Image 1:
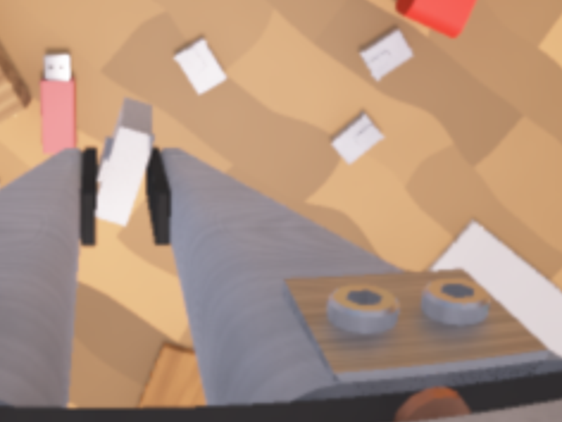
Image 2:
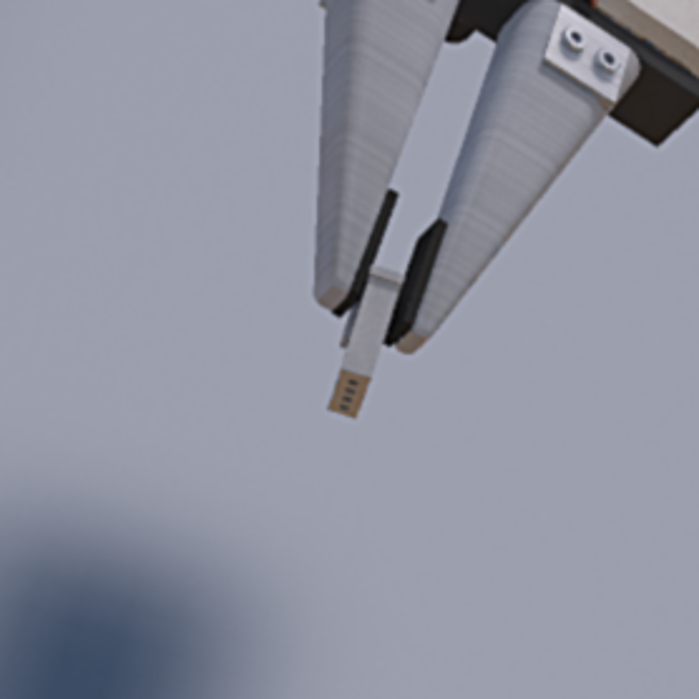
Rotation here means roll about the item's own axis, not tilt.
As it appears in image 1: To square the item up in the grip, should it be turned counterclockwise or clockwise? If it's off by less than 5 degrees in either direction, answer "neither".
Counterclockwise

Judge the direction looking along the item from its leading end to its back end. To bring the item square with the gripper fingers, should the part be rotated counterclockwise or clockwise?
Clockwise

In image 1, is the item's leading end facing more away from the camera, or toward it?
Away

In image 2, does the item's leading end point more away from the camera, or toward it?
Toward

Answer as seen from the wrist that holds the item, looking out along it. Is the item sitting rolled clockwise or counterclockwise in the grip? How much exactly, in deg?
Clockwise, 17 degrees
